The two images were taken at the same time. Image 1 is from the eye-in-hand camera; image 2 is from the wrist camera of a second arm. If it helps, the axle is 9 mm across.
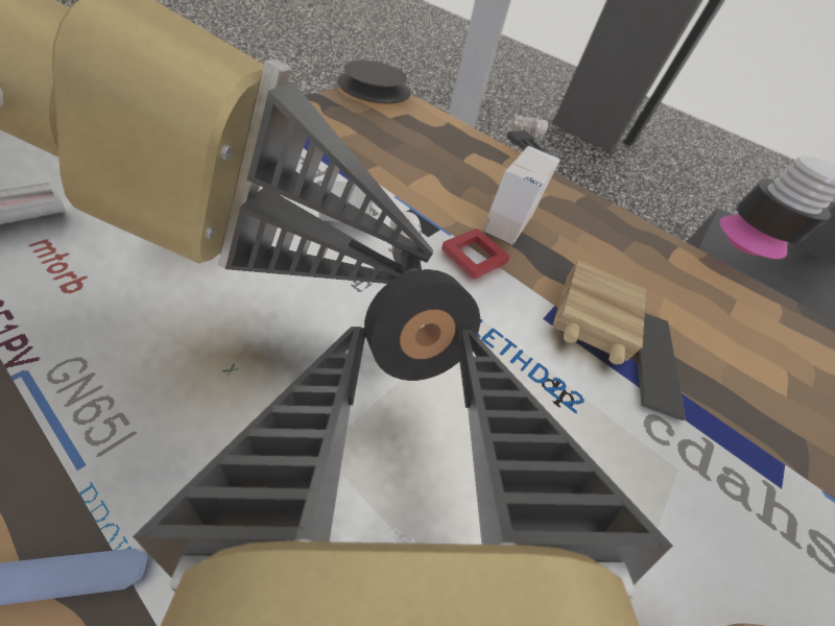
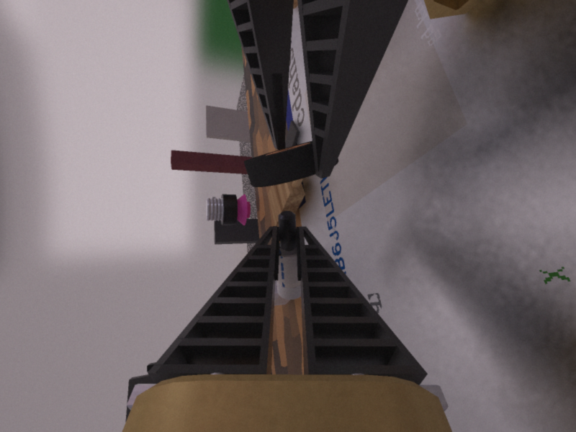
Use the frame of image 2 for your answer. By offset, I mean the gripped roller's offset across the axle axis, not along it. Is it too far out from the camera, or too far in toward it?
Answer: Too far out from the camera, 2 mm.

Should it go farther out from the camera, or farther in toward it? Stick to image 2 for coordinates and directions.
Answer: Farther in toward the camera, 2 mm.
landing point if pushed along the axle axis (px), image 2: x=295, y=211
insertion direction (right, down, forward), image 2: [0.05, 0.90, 0.44]
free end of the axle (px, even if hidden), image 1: x=413, y=279
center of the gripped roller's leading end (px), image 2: x=294, y=173

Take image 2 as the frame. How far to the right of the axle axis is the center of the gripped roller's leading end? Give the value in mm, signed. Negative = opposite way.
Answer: 5
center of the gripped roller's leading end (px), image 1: x=417, y=318
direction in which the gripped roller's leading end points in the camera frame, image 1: [-0.34, -0.50, 0.80]
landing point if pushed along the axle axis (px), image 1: x=412, y=289
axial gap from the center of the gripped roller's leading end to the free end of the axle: 20 mm
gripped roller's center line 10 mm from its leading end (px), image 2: x=289, y=153
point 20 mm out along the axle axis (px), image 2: x=284, y=175
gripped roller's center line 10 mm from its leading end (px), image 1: x=426, y=332

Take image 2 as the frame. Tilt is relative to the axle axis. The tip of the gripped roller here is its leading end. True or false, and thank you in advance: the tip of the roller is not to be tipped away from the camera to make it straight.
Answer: False

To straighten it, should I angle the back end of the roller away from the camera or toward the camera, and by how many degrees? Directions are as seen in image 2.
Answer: Toward the camera, 10 degrees
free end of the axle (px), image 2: x=286, y=213

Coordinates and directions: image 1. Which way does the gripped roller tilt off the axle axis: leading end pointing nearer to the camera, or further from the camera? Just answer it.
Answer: further

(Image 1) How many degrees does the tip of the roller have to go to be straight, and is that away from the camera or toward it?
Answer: 5°, toward the camera
